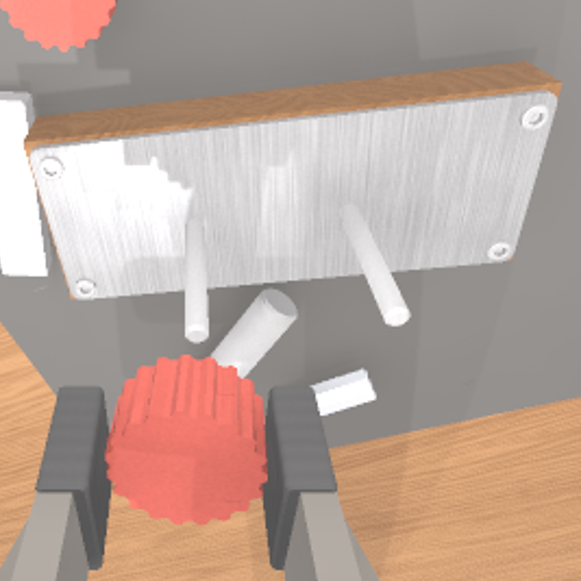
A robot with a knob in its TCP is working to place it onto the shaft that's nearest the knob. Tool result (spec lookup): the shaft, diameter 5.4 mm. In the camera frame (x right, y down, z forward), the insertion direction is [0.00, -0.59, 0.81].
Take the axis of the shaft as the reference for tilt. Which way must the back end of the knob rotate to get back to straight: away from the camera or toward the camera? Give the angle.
Away from the camera, 7°
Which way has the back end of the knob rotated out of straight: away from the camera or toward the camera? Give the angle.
Toward the camera, 7°
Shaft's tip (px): (196, 336)
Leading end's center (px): (190, 412)
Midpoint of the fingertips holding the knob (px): (186, 430)
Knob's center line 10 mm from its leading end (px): (186, 453)
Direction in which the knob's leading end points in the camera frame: [0.07, -0.49, 0.87]
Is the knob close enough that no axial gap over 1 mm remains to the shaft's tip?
No
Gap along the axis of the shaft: 20.2 mm
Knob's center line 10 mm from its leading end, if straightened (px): (191, 458)
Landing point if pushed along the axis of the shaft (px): (190, 337)
